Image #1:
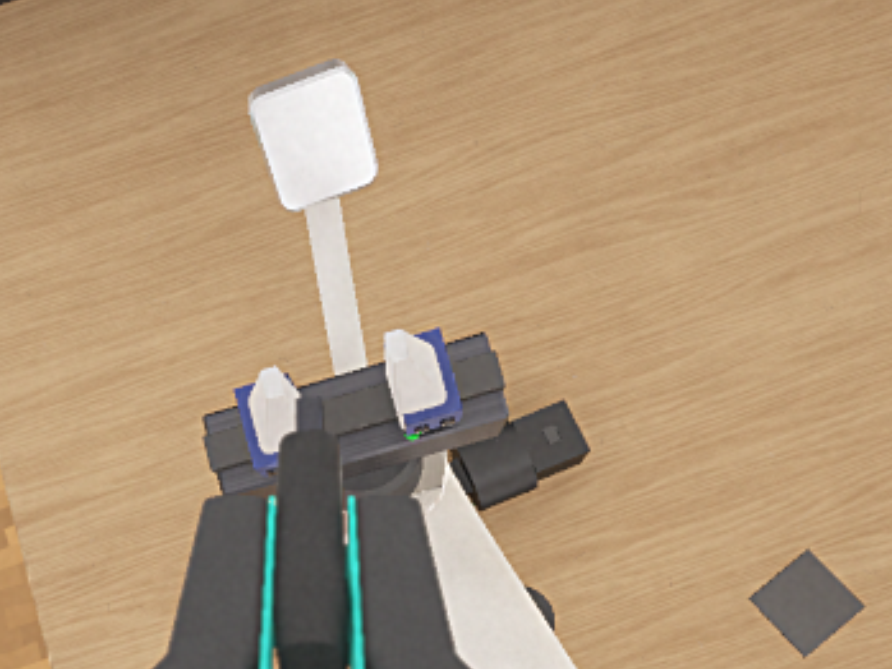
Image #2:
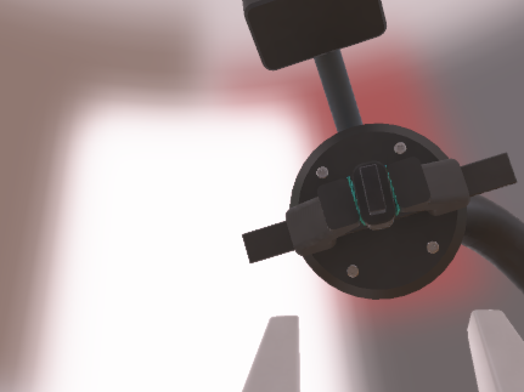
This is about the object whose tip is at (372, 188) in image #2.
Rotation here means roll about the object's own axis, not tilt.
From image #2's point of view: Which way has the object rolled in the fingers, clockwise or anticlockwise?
clockwise
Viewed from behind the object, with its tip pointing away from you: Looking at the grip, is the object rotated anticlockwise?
yes
